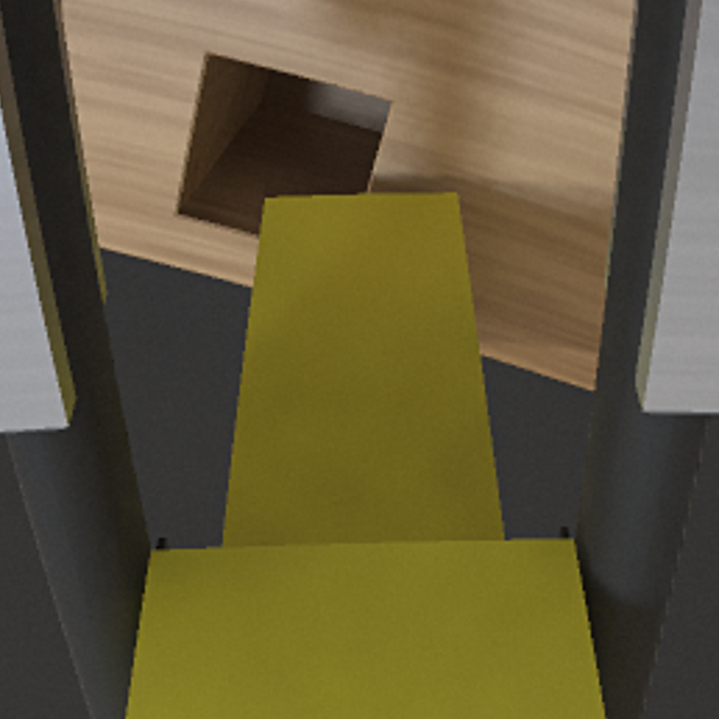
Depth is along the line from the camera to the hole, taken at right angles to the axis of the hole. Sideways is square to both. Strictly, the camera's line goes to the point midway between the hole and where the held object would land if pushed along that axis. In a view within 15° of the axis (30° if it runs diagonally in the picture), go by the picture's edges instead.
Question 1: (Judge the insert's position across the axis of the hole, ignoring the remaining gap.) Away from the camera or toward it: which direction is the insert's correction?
Toward the camera.

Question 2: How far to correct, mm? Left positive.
20.4 mm

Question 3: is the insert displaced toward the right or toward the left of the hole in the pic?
toward the right

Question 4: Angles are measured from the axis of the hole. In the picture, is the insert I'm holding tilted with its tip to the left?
Yes

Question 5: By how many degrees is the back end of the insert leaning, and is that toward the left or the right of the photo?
11°, toward the right.

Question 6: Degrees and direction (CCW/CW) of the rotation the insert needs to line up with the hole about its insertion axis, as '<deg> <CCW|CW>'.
15 CW
